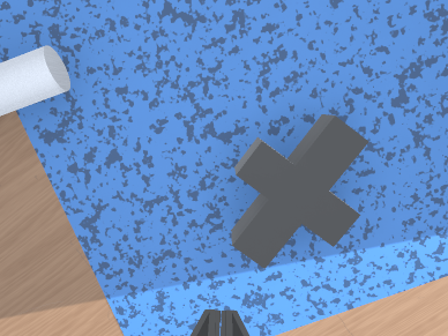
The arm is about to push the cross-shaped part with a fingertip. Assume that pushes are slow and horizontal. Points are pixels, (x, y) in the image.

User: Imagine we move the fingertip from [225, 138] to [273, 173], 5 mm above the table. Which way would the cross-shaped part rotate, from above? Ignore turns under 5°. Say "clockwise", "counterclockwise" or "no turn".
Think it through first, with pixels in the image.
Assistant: In the image, it goes mostly right.
The center of mass is at [294, 189]. Projected to the push's height, it's at [291, 186].
The push's line passes through the center of mass.
Pushing right, through the center of mass, slides it with almost no turn.
Answer: no turn
